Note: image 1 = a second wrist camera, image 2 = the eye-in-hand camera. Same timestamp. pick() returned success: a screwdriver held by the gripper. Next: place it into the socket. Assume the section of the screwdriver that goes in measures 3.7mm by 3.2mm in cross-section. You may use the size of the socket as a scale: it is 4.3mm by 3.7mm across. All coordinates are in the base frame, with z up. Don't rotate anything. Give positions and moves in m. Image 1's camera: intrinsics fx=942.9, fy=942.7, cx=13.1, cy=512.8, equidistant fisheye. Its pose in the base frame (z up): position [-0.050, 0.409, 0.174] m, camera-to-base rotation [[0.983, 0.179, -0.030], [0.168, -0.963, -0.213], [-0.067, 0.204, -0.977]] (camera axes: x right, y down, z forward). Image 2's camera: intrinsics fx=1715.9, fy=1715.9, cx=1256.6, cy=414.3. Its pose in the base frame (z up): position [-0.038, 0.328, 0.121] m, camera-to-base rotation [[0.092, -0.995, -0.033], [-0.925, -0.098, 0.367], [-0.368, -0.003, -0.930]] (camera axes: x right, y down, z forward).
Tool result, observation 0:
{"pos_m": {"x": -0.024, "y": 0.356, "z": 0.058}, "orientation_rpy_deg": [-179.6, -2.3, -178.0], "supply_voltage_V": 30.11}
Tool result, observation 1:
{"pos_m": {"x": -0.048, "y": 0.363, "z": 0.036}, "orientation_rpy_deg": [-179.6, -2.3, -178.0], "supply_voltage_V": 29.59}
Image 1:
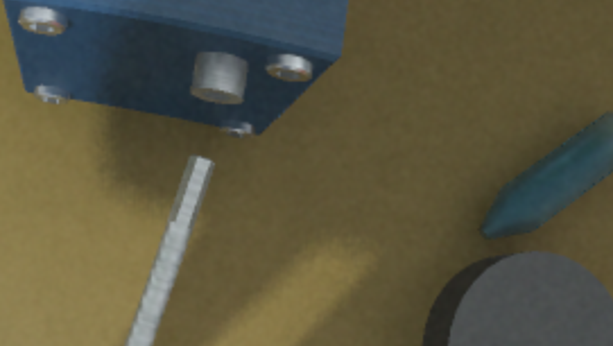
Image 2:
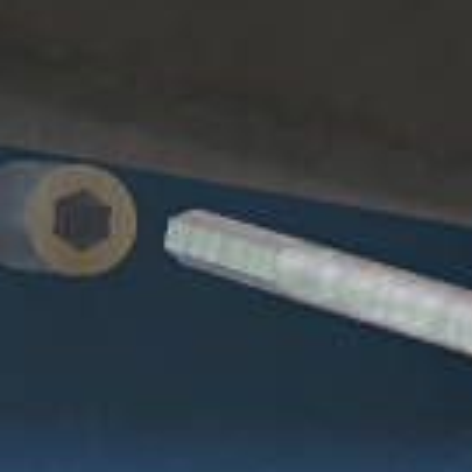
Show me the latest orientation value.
[-179.6, -2.3, -178.0]
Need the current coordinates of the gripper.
{"x": -0.048, "y": 0.363, "z": 0.036}
